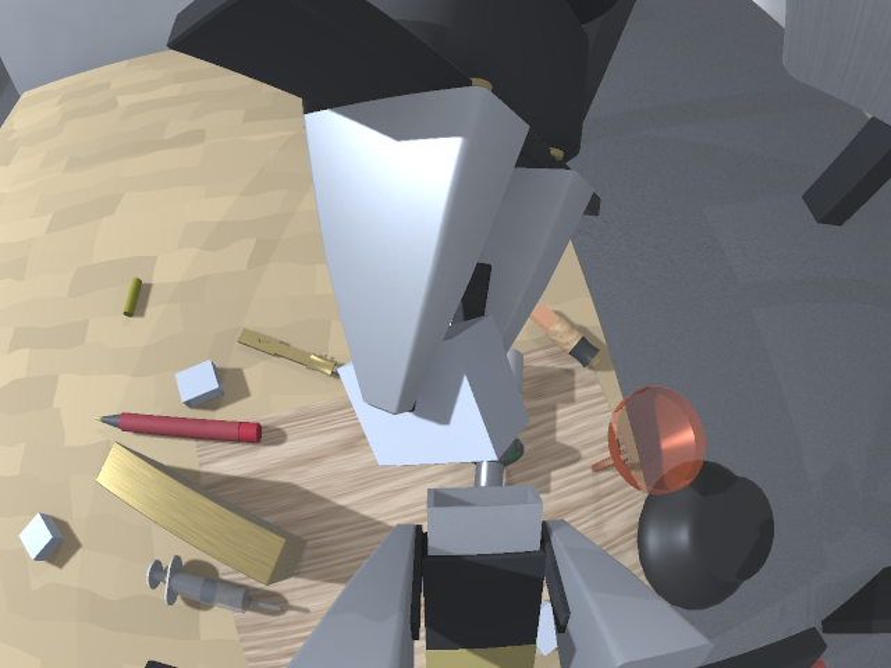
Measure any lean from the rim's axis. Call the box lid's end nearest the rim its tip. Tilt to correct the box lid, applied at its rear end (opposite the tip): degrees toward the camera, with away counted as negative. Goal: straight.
-2°

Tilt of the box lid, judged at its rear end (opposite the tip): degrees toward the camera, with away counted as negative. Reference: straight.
2°

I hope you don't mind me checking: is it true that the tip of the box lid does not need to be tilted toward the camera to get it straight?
No

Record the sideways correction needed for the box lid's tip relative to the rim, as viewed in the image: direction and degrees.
Left, 20°

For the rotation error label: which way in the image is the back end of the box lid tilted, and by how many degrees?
Left, 20°

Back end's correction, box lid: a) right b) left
a

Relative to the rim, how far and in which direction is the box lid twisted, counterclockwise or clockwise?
It's twisted 35° clockwise.

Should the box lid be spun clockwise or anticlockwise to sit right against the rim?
anticlockwise

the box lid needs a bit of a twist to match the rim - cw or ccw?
ccw

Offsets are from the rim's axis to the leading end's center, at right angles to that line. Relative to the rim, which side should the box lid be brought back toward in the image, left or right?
Right

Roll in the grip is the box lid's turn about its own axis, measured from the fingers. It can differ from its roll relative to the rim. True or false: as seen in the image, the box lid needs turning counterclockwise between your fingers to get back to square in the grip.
True

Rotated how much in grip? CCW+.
-4°
